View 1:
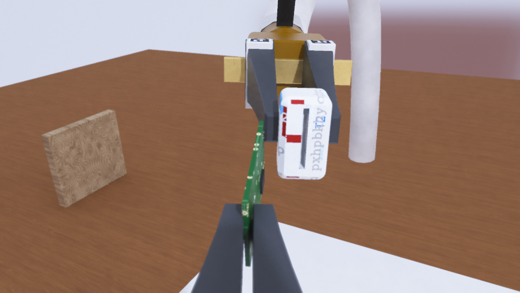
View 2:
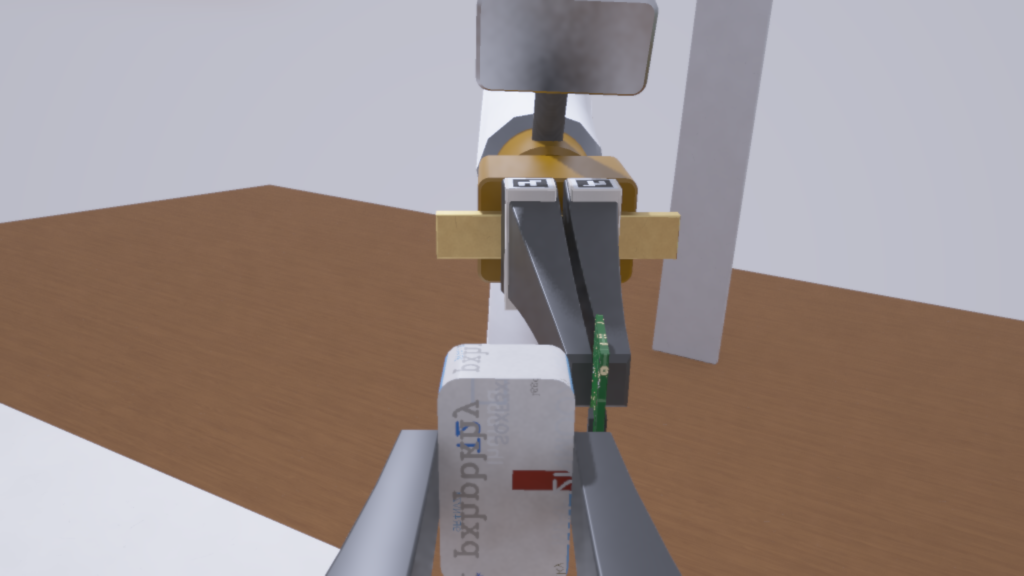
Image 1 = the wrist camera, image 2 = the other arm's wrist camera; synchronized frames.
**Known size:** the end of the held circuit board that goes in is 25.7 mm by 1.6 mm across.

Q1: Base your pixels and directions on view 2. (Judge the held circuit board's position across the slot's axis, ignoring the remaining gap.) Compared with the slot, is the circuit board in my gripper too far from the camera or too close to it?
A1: It's too far from the camera.
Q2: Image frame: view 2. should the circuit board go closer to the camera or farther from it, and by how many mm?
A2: closer to the camera, 3.8 mm
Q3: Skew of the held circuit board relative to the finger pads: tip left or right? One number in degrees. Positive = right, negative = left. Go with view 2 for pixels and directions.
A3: -7
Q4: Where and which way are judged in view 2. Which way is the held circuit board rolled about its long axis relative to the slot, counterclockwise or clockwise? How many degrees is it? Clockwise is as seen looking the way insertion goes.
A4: Counterclockwise, 2 degrees
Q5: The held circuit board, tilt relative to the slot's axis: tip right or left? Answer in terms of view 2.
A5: Left
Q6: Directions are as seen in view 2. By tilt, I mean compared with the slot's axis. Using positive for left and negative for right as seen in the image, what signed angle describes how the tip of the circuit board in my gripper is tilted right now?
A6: 4°
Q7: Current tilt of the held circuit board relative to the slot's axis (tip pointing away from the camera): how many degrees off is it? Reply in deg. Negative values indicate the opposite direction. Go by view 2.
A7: -11
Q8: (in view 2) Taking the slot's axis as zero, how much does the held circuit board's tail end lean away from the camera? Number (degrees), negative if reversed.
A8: +11
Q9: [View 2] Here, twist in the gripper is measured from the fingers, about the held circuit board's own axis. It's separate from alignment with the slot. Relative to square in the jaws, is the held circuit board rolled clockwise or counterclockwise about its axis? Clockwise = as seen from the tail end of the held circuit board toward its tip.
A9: Counterclockwise
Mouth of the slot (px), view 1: (304, 139)
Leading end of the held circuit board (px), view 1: (262, 149)
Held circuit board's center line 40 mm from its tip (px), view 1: (249, 220)
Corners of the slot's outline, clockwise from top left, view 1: (303, 108), (309, 108), (304, 169), (299, 169)
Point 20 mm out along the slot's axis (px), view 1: (309, 160)
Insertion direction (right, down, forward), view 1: [0.01, -0.39, 0.92]
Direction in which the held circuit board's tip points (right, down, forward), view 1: [0.11, -0.55, 0.83]
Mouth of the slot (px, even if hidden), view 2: (506, 432)
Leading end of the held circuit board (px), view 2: (600, 422)
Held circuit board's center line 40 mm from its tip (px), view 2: (596, 374)
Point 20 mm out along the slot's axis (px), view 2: (507, 383)
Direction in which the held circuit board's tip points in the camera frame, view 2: [-0.09, 0.12, -0.99]
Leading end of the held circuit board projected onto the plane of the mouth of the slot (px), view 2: (604, 441)
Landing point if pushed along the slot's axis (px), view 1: (262, 142)
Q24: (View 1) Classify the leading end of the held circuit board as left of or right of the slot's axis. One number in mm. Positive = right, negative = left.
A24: -17.0
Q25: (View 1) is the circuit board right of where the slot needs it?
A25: no
